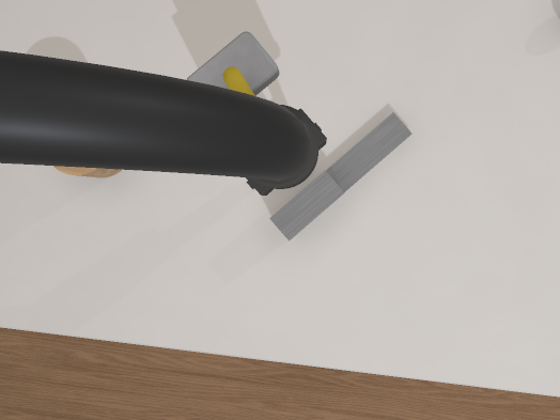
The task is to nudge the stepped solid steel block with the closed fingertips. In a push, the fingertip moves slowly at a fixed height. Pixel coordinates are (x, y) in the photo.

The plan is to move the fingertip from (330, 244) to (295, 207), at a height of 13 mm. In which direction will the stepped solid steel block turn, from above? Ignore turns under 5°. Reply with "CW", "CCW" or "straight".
CW
